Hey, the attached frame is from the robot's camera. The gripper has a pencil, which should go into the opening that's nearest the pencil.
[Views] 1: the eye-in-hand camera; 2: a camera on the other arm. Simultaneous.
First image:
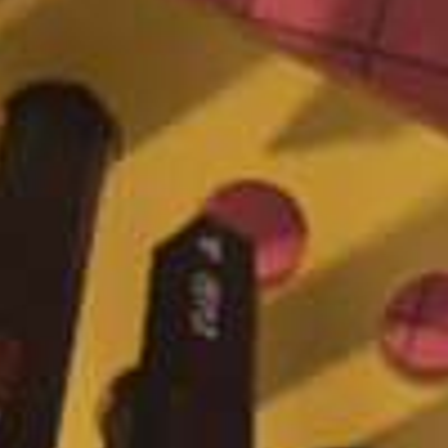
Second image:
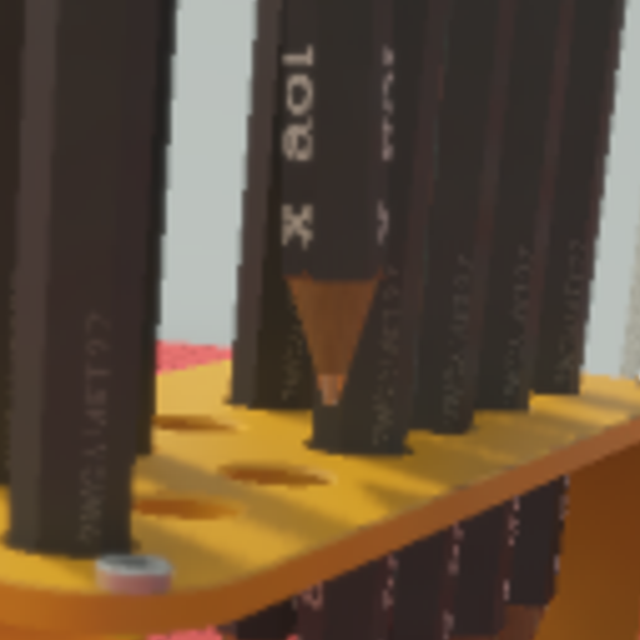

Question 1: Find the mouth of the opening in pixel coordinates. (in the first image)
(250, 238)
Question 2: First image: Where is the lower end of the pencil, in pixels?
(210, 212)
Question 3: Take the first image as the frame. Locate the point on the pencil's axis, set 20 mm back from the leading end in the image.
(203, 305)
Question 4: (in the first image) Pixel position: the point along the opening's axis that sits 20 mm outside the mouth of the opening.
(248, 317)
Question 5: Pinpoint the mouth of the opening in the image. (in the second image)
(277, 473)
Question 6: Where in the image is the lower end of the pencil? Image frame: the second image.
(330, 404)
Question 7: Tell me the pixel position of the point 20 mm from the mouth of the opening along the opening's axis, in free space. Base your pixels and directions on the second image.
(291, 280)
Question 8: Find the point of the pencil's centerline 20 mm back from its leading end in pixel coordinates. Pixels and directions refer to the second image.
(335, 210)
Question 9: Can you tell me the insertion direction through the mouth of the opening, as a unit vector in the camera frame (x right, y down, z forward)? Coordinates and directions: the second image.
[-0.05, 0.95, 0.31]
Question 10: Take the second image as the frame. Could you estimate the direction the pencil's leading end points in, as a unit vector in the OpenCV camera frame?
[0.01, 0.95, 0.30]
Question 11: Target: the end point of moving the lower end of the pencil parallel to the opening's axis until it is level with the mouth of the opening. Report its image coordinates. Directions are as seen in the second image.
(325, 470)
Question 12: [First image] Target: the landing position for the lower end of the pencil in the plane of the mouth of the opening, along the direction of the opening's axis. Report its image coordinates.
(212, 186)
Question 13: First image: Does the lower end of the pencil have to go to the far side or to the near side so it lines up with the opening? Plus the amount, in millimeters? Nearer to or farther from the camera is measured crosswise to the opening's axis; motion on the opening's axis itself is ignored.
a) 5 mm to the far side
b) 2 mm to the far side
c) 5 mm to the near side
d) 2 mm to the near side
a
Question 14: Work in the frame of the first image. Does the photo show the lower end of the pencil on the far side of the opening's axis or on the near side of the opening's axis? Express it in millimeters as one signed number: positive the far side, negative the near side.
-5
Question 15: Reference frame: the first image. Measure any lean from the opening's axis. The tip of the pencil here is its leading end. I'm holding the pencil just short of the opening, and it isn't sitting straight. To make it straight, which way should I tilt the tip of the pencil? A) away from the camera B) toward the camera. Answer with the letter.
A
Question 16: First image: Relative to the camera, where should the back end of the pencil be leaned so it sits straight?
Toward the camera
